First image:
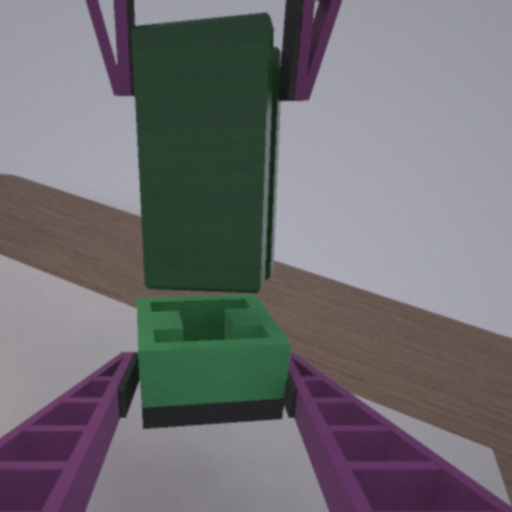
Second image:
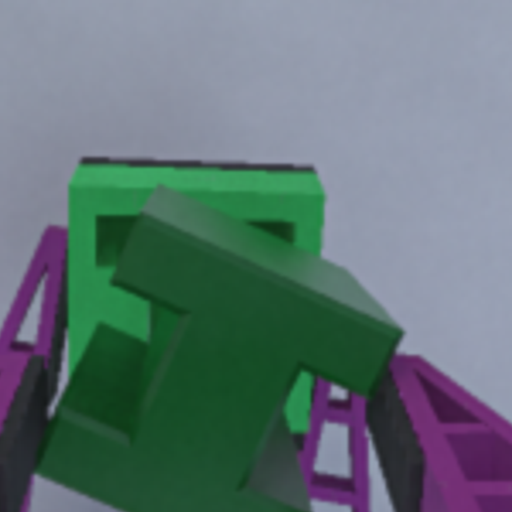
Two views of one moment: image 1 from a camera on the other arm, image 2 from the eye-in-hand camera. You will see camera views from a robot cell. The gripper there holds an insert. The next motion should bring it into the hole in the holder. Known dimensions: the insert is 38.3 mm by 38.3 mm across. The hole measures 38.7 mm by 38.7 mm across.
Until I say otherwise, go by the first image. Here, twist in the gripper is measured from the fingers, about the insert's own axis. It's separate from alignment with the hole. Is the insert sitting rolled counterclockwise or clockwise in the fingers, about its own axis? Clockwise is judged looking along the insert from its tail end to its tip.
clockwise
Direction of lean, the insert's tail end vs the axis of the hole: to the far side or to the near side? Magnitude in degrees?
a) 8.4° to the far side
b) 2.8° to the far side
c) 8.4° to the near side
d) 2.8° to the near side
a
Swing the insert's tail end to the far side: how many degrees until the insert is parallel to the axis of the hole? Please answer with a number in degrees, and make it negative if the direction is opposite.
-8.4
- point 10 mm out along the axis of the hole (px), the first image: (205, 291)
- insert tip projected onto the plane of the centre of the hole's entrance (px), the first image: (213, 314)
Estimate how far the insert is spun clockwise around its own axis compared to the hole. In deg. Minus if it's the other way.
22.3
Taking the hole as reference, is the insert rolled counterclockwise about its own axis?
no
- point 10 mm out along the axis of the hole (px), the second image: (192, 329)
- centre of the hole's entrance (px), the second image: (192, 313)
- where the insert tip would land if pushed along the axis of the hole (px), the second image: (210, 300)
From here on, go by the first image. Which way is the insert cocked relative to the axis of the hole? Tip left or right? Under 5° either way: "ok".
ok
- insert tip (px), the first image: (214, 282)
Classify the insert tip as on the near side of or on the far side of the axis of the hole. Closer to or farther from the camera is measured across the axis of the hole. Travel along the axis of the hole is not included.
far side
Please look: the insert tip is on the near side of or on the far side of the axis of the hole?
far side
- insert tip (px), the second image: (210, 318)
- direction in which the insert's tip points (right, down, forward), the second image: [0.00, -0.25, 0.97]
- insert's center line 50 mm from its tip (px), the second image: (212, 370)
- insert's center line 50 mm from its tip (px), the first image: (214, 125)
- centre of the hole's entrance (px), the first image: (205, 318)
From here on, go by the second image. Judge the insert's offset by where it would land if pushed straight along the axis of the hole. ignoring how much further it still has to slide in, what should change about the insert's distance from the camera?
make it farther
